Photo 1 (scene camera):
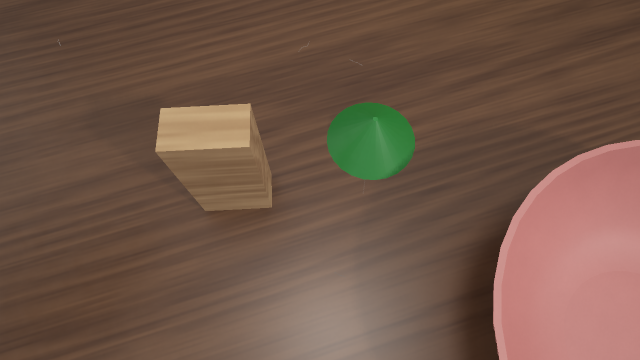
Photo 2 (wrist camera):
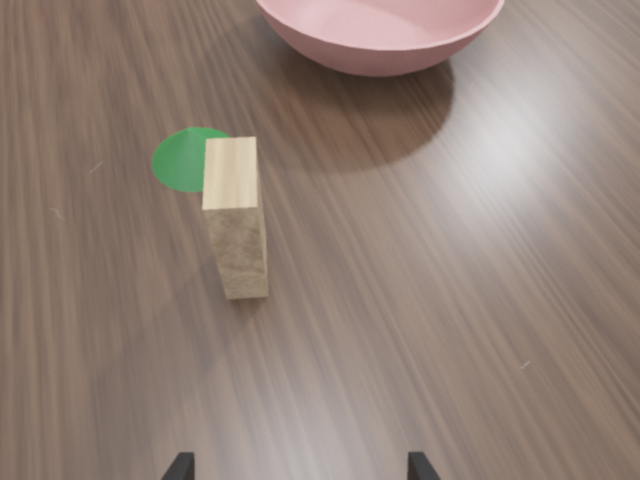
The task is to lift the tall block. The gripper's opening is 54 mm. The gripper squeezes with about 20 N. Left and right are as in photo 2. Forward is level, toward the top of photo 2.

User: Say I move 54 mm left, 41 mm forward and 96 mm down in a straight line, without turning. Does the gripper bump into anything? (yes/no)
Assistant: yes
